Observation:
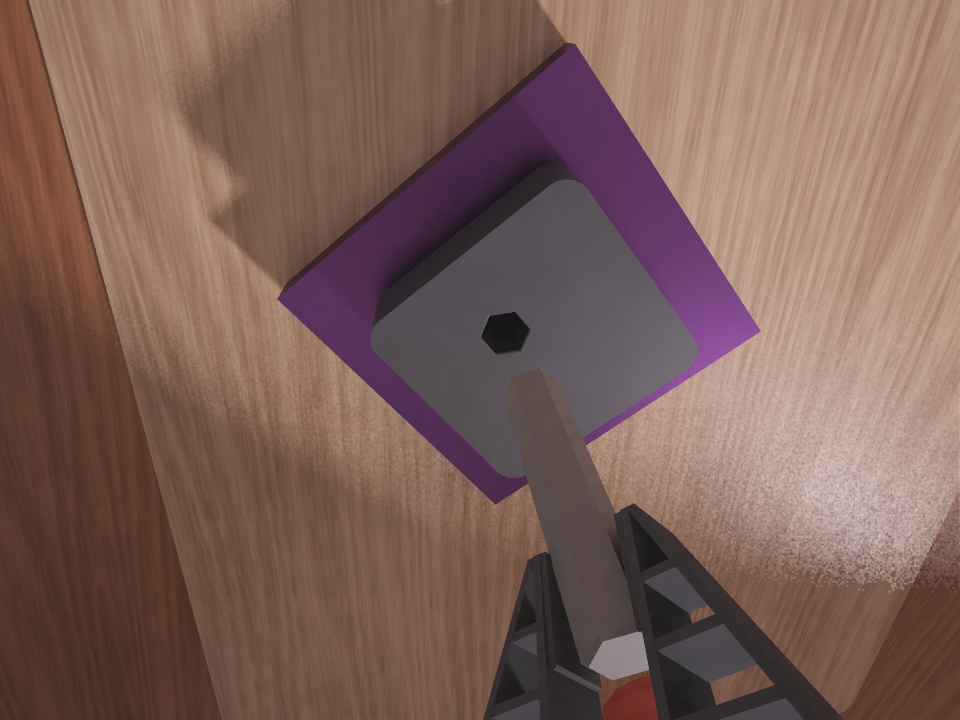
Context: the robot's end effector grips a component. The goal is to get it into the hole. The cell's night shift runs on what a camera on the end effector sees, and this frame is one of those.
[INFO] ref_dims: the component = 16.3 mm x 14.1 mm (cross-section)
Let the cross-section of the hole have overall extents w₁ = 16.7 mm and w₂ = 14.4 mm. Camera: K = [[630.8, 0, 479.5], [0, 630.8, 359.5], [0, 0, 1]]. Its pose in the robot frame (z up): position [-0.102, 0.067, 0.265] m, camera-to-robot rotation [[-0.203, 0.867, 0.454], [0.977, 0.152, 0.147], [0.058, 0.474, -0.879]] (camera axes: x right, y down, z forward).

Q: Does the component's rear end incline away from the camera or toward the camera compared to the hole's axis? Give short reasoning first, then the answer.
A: Leading end at (530, 390)
50 mm back along its center line: (577, 518)
If it were straight, that would be at (560, 510)
The difference has a component of 12.2 px away from the camera
At about 3.47 px/mm, that's 12.2 / 3.47 = 3.5 mm
Its rear end leans asin(3.5 / 50) = 4° that way, so its leading end points toward the camera
Answer: Away
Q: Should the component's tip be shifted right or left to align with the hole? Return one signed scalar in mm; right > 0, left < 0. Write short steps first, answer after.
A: Leading end at (530, 390), hole at (505, 333)
Gap along the axis ≈ 36.5 mm
Pushed straight in, it lands at (516, 334)
Its miss has a component of 11.2 px right
Scale that way ≈ 2.99 px/mm
Offset = 11.2 / 2.99 = 3.7 mm
Answer: -3.7
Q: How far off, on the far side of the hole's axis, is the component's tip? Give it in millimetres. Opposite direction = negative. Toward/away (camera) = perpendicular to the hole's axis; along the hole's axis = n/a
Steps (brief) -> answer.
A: Leading end at (530, 390), hole at (505, 333)
Gap along the axis ≈ 36.5 mm
Pushed straight in, it lands at (516, 334)
Its miss has a component of 3.0 px away from the camera
Scale that way ≈ 2.66 px/mm
Offset = 3.0 / 2.66 = 1.1 mm
Answer: 1.1
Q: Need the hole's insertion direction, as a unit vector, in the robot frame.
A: [0.00, 0.00, -1.00]
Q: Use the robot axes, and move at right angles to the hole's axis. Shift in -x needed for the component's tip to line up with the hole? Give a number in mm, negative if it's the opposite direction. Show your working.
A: Move right ≈ -3.8 mm, along [-0.42, 0.91, 0.00]
Move away from the camera ≈ -1.1 mm, along [0.91, 0.42, 0.00]
x: -3.8 × -0.42 + -1.1 × 0.91 = 0.6 mm
Answer: -0.6
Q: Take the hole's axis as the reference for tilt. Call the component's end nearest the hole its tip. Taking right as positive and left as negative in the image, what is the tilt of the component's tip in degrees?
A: -4°
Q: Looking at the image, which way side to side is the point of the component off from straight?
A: Left
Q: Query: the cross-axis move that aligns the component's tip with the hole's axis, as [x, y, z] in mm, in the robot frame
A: [0.5, -3.9, 0.0]
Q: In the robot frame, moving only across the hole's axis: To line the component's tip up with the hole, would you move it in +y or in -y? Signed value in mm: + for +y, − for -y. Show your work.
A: Move right ≈ -3.8 mm, along [-0.42, 0.91, 0.00]
Move away from the camera ≈ -1.1 mm, along [0.91, 0.42, 0.00]
y: -3.8 × 0.91 + -1.1 × 0.42 = -3.9 mm
Answer: -3.9
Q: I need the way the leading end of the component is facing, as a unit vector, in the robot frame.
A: [-0.04, -0.09, -1.00]
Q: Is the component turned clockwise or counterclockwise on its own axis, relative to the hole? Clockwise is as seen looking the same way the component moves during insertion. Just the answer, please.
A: Counterclockwise
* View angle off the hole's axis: 27 deg
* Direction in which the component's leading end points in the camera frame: [-0.14, -0.52, 0.85]
